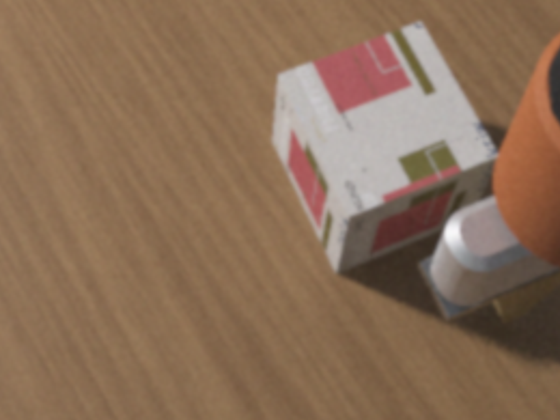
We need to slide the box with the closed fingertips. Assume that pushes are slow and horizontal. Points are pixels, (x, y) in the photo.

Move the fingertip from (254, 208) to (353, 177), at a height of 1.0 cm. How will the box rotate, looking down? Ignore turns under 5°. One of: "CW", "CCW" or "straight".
straight

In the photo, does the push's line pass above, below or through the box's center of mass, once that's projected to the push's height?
Through it
